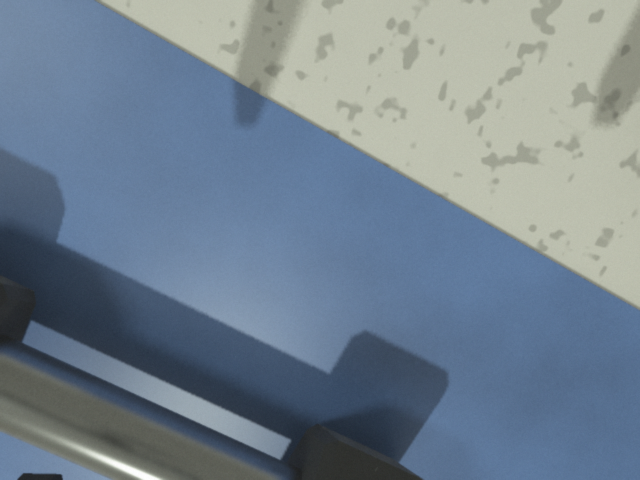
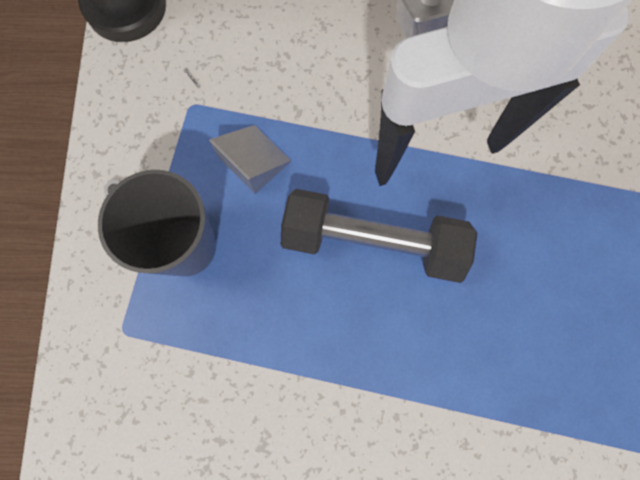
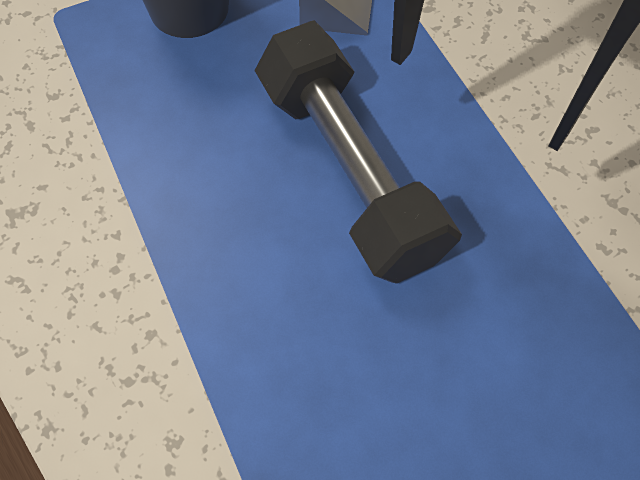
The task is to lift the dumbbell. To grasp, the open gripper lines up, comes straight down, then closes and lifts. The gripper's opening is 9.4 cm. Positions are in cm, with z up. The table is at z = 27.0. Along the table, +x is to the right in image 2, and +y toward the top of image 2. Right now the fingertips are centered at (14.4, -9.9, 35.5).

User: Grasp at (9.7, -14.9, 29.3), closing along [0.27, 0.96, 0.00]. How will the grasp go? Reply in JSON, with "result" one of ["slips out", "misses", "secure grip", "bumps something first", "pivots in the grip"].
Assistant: {"result": "secure grip"}

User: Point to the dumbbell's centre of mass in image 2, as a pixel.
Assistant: (376, 234)
